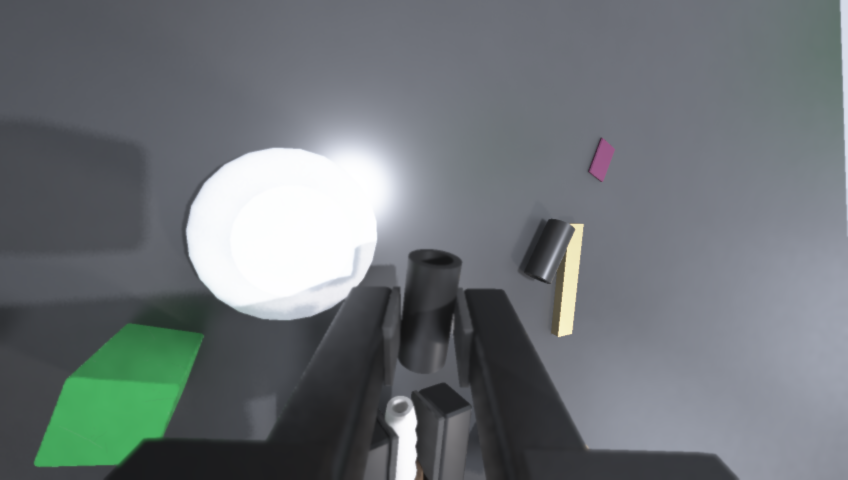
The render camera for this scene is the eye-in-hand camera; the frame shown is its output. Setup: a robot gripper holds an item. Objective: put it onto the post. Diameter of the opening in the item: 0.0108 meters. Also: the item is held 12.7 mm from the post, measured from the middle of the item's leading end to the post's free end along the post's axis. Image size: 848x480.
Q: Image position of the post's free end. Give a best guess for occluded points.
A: [399, 406]

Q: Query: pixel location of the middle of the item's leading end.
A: [421, 356]

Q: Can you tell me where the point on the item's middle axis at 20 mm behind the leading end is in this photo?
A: [429, 302]

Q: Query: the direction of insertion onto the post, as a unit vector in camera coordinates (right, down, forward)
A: [-0.01, 0.96, 0.28]

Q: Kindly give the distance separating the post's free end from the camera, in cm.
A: 10.9 cm

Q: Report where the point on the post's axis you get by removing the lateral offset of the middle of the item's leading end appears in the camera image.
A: [399, 372]

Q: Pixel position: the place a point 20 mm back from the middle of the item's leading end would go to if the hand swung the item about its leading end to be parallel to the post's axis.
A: [422, 301]

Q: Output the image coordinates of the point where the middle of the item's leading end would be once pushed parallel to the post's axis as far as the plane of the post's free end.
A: [421, 389]

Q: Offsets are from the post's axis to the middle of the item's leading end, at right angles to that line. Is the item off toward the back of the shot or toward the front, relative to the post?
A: Toward the back

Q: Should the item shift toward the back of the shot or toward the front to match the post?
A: Toward the front

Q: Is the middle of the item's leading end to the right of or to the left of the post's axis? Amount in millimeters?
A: Right, 6.9 mm

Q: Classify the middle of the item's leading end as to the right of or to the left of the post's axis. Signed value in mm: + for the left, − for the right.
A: -6.9

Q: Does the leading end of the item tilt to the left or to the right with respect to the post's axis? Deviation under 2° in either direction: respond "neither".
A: Left

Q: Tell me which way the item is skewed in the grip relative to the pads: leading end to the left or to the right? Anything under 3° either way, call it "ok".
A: Left
